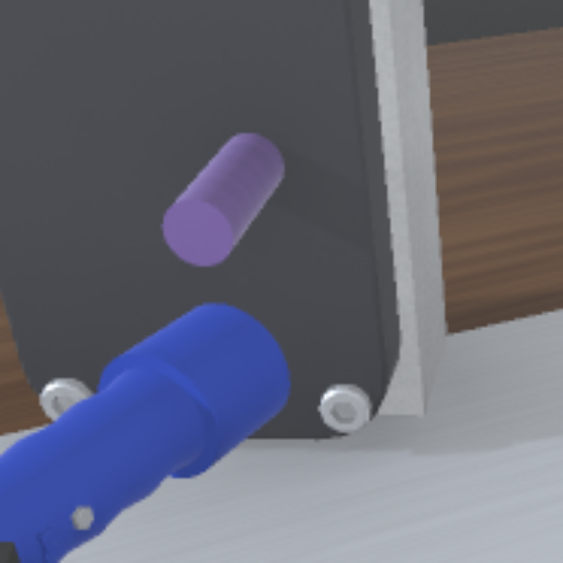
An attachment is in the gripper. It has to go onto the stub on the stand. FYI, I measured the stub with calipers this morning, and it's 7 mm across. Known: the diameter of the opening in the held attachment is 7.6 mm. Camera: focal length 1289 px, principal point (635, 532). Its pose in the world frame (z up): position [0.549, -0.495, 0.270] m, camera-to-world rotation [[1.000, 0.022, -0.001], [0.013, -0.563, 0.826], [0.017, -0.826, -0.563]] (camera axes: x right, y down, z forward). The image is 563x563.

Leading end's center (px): (235, 362)
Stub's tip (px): (197, 233)
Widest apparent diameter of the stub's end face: 75 px
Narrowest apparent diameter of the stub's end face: 61 px
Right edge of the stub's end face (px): (232, 233)
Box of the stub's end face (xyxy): [162, 199, 233, 265]
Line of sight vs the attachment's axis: 44°
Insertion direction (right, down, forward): [0.01, -0.56, 0.83]
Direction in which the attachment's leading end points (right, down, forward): [0.33, -0.52, 0.79]
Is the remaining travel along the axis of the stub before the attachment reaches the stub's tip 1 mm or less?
No
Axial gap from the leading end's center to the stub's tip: 8.1 mm
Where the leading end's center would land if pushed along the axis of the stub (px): (256, 327)
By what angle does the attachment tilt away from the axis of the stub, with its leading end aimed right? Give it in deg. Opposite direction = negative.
19
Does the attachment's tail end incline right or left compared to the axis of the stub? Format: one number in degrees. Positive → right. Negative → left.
-19
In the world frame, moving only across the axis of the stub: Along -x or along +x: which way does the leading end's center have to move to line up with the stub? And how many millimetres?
-x, 4.3 mm
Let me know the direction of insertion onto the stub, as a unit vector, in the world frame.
[0.00, 1.00, 0.00]
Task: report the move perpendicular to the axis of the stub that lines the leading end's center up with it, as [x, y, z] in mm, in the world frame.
[-4.3, 0.0, 10.3]
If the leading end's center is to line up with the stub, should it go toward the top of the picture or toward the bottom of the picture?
Up
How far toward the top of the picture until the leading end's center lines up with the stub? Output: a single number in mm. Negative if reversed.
10.3
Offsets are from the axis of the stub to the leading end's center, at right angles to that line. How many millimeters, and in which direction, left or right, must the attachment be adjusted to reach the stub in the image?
4.1 mm, left
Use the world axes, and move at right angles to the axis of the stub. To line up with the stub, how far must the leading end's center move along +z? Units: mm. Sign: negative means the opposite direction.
10.3
